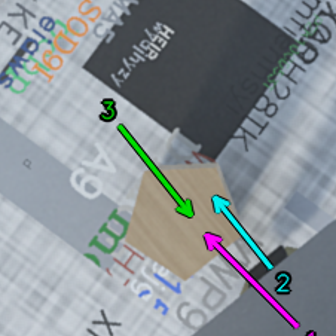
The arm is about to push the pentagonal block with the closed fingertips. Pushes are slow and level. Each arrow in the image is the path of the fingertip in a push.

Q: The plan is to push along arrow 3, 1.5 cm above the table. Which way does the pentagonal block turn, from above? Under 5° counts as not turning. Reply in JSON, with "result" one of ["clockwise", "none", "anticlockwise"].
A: {"result": "none"}
